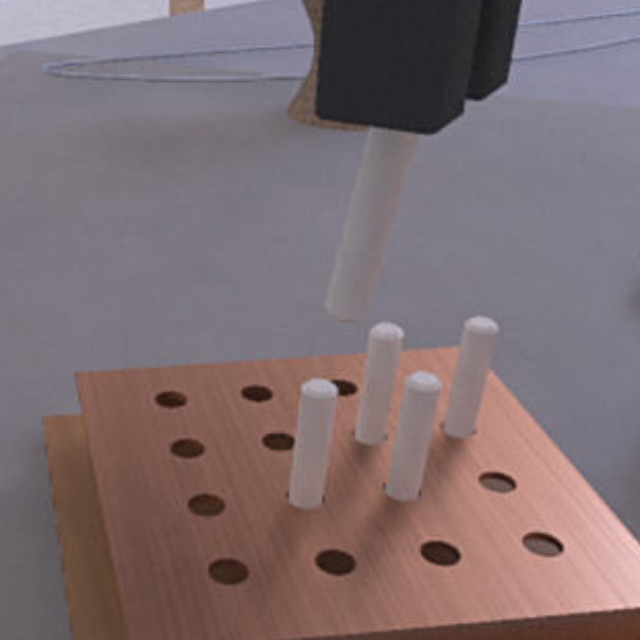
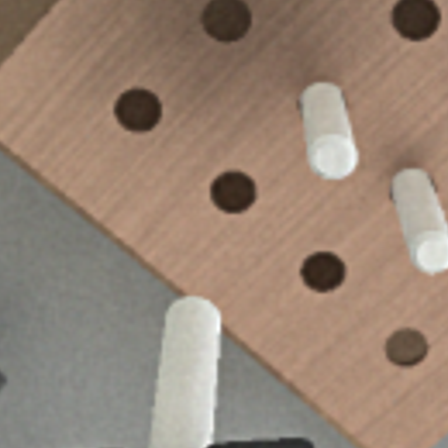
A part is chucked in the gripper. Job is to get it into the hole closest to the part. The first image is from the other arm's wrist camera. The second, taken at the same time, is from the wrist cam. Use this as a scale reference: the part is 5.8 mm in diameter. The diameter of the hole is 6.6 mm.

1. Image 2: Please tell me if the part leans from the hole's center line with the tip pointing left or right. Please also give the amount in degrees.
0.4° right

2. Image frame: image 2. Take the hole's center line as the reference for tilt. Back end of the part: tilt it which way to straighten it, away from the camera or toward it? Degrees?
Toward the camera, 7.2°

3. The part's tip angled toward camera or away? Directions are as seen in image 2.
toward

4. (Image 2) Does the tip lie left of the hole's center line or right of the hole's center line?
Left

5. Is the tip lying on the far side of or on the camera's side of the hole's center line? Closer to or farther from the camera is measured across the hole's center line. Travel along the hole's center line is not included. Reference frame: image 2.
Camera's side

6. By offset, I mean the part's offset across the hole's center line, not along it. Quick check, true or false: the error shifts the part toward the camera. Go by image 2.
True
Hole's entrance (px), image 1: (335, 562)
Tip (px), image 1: (344, 313)
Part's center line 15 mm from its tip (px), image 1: (371, 213)
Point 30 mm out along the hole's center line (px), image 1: (360, 405)
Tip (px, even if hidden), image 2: (193, 315)
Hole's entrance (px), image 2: (233, 192)
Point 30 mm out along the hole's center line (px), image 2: (230, 279)
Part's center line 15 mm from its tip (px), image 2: (185, 399)
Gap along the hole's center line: 45.3 mm
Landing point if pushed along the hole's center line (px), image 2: (206, 174)
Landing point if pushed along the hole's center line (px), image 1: (309, 566)

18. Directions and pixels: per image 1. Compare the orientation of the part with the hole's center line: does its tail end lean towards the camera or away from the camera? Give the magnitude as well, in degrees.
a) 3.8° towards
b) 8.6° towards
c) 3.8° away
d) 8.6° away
a

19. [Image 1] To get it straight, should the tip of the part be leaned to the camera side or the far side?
Lean it 3.8° to the camera side.

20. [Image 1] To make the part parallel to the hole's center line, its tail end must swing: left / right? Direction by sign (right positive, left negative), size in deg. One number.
-6.1
